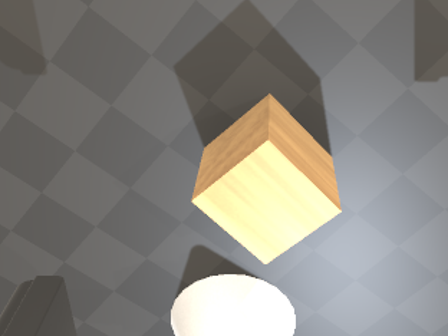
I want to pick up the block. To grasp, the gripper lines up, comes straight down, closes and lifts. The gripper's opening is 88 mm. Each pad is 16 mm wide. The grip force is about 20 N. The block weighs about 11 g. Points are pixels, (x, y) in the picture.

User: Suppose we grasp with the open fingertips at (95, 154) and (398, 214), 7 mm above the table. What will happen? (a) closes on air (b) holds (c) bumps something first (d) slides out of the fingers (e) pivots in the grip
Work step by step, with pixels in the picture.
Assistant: Way in: clear.
The fingers overlap it by 20 mm from their tips.
Width at the pads: 34 mm
Once gripped, the pads press on it about 10° from head-on.
Weight: about 11 g
Center of mass: (267, 177), 7 mm horizontally from the middle of where it's gripped
The pads can hold that.
Answer: b
